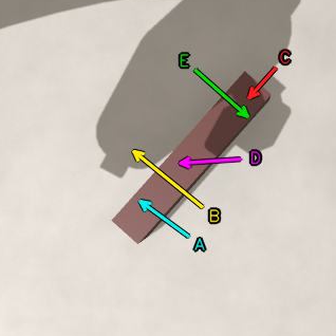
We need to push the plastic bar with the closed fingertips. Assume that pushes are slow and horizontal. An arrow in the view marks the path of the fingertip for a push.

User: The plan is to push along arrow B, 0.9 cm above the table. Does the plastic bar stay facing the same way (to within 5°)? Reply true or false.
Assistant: false
